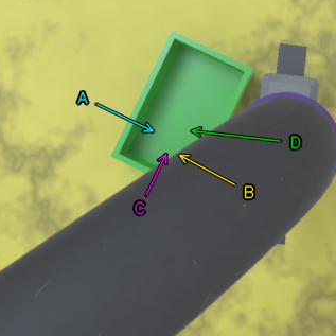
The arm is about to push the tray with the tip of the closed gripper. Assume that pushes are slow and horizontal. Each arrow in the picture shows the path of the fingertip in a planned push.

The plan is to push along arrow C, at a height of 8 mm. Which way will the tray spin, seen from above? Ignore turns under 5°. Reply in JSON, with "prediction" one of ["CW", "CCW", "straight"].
{"prediction": "straight"}
